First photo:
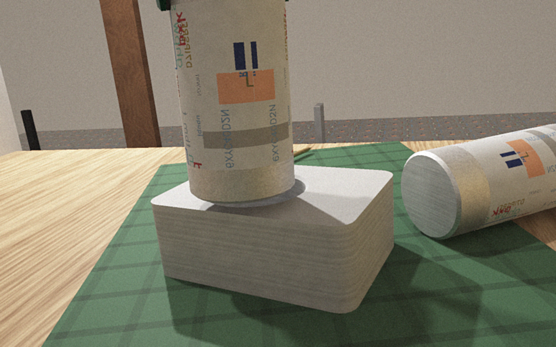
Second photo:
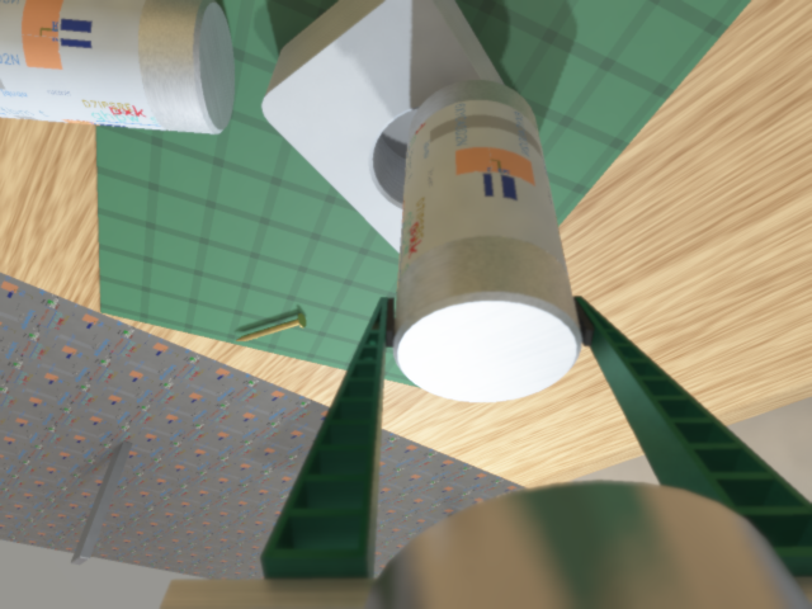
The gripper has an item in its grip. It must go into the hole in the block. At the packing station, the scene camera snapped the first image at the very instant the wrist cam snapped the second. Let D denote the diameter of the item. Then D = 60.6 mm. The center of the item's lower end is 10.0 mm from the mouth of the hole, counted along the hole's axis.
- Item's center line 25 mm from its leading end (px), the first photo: (239, 145)
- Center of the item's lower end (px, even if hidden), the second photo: (471, 139)

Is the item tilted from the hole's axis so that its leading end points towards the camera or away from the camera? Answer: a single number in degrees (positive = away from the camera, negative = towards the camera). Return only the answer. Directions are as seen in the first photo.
-1
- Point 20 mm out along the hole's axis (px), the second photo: (434, 189)
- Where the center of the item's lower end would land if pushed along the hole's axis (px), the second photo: (470, 127)
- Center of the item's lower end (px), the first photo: (243, 187)

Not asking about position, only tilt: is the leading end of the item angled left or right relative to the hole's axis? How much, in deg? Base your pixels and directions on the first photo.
2° left

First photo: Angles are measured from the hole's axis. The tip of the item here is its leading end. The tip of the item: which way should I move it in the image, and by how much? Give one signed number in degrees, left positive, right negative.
-2°
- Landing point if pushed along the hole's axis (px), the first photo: (245, 203)

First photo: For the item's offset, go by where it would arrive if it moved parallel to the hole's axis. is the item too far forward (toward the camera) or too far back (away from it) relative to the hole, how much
too far forward, 26.4 mm

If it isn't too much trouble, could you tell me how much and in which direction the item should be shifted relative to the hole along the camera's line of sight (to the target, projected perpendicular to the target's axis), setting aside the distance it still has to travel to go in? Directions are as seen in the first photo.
26.4 mm away from the camera
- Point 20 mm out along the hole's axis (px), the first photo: (252, 157)
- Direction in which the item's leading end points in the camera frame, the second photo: [0.04, -0.77, 0.64]
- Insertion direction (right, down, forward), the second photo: [0.01, -0.76, 0.65]
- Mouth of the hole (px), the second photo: (433, 165)
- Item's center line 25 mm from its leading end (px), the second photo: (473, 171)
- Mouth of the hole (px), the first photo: (256, 187)
